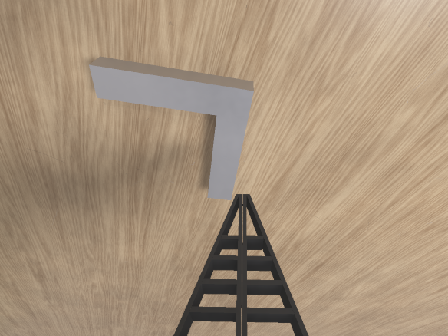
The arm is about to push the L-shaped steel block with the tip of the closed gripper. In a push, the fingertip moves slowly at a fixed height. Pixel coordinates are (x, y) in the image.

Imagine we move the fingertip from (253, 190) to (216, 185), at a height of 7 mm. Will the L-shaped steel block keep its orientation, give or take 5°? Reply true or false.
false
